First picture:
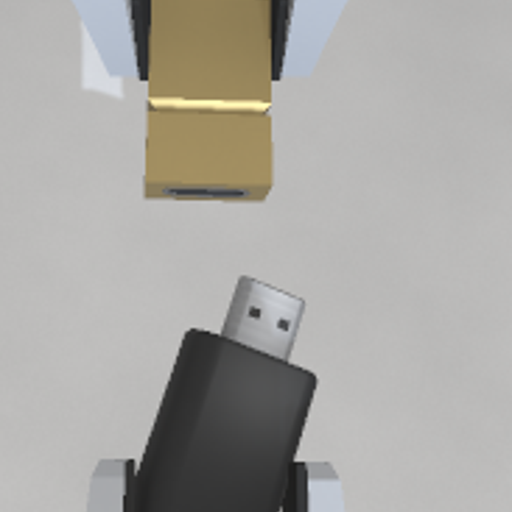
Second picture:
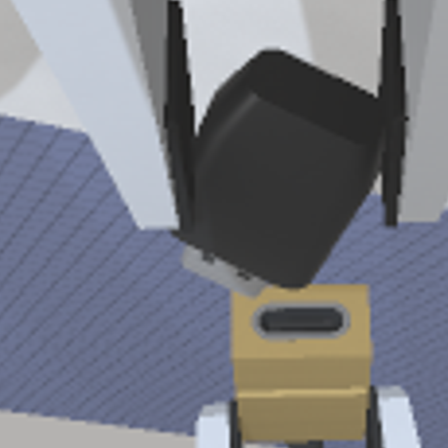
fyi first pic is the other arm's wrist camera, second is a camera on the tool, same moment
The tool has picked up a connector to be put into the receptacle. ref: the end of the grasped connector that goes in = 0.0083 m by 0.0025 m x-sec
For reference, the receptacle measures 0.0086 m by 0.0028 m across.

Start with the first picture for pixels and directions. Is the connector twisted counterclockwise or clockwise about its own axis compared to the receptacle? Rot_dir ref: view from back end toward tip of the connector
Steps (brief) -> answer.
Across its tip, its midline runs from x=241, y=275 to x=304, y=301
Matched to the receptacle, that would run from x=237, y=275 to x=309, y=301
So it's rolled about 21° clockwise
Answer: Clockwise
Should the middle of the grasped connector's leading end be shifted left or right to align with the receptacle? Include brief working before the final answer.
Tip at x=273, y=288, receptacle at x=206, y=192
Gap along the axis ≈ 10.5 mm
Pushed straight in, it lands at x=272, y=194
Its miss has a component of 66.3 px right
Scale that way ≈ 8.91 px/mm
Offset = 66.3 / 8.91 = 7.4 mm
Answer: Left
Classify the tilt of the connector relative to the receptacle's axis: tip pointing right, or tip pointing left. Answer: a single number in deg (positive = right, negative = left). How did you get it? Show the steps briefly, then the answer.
Tip at x=273, y=288
20 mm back along its center line: x=213, y=475
If it were straight, that would be at x=275, y=487
The difference has a component of 61.8 px left
At about 9.81 px/mm, that's 61.8 / 9.81 = 6.3 mm
Its back end leans asin(6.3 / 20) = 18° that way, so its tip points right
Answer: 18
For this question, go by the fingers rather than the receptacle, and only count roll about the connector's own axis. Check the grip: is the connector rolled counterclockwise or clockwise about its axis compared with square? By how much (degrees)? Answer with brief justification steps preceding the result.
Across its tip, its midline runs from x=241, y=275 to x=304, y=301
Square in the fingers, that would run from x=238, y=275 to x=309, y=301
So it's rolled about 20° clockwise
Answer: 20° clockwise
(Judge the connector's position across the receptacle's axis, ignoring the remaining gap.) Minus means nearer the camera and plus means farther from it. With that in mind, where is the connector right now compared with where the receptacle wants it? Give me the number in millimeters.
+0.7 mm
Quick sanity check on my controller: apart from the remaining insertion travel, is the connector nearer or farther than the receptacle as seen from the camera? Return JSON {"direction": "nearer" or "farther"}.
{"direction": "farther"}
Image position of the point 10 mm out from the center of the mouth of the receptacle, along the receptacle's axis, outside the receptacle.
x=205, y=282
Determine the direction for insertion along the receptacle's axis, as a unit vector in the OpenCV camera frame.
[0.01, -0.93, 0.36]
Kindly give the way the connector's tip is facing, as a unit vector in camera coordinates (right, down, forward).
[0.33, -0.89, 0.33]
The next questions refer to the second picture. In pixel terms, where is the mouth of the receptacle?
x=301, y=320
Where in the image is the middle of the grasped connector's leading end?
x=221, y=274
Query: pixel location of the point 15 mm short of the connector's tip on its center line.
x=267, y=189
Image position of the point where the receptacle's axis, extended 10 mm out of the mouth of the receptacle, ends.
x=300, y=274
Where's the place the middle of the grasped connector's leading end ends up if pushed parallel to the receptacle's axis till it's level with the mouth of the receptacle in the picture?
x=226, y=323
